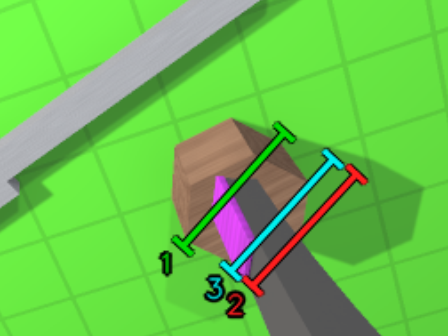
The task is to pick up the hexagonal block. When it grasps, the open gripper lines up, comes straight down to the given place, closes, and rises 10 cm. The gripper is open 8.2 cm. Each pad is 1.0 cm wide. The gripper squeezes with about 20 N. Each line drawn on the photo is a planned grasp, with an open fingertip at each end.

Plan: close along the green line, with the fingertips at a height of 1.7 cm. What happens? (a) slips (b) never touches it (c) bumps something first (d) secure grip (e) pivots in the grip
d
